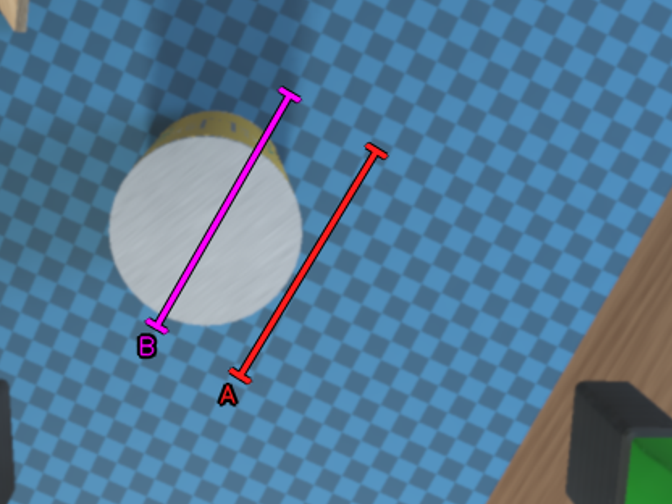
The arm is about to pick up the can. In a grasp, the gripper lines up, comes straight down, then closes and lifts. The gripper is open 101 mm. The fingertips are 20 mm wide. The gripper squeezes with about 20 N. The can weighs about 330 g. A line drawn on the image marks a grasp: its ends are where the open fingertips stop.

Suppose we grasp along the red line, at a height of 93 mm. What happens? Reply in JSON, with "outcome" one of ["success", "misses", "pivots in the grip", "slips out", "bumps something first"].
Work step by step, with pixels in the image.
Open fingertips: (240, 376) and (376, 151)
Way in: clear.
The fingers overlap it by 29 mm from their tips.
They meet a corner or a slope.
That's too steep for friction to hold.
Answer: {"outcome": "slips out"}
